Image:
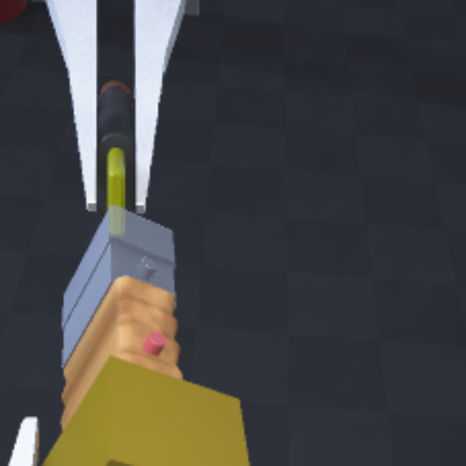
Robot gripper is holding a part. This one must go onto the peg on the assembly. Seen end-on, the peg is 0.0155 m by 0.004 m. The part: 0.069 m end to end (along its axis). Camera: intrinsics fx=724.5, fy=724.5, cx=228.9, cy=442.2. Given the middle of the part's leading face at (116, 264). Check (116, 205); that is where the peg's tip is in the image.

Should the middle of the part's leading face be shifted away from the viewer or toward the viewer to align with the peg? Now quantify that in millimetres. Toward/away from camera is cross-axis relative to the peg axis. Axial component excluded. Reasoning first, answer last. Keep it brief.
Leading end at (116, 264), peg at (116, 205)
Gap along the axis ≈ 24.2 mm
Pushed straight on, it lands at (116, 226)
Its miss has a component of 20.6 px away from the viewer
Scale that way ≈ 4.36 px/mm
Offset = 20.6 / 4.36 = 4.7 mm
Final answer: Toward, 4.7 mm

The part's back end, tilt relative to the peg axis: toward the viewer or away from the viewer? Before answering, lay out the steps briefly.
If it were straight, the part would be seen about 21° from end-on
It's seen about 36° from end-on
Its back end leans 36 - 21 = 15° away from the viewer, so its leading end points toward the viewer
Final answer: Away

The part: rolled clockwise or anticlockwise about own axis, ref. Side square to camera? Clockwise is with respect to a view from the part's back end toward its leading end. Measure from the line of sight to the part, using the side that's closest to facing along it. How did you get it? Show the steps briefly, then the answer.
Across its leading end, its midline runs from (85, 252) to (146, 276)
Square to the camera, that would run from (83, 263) to (149, 265)
So it's rolled about 25° clockwise
Final answer: Clockwise

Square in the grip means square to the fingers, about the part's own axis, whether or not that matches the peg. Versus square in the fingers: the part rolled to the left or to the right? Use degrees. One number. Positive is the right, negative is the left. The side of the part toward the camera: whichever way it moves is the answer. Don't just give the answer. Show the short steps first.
Across its leading end, its midline runs from (85, 252) to (146, 276)
Square in the fingers, that would run from (83, 263) to (149, 266)
So it's rolled about 24° to the right
Final answer: 24

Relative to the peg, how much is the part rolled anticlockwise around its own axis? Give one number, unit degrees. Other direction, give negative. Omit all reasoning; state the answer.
-24

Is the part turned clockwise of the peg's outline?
Yes.
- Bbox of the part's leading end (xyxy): [62, 202, 174, 318]
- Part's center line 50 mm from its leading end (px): (118, 455)
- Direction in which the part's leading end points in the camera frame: [-0.10, -0.77, 0.63]
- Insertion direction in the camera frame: [-0.13, -0.57, 0.81]
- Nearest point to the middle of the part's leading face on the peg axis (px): (116, 242)
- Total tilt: 15°
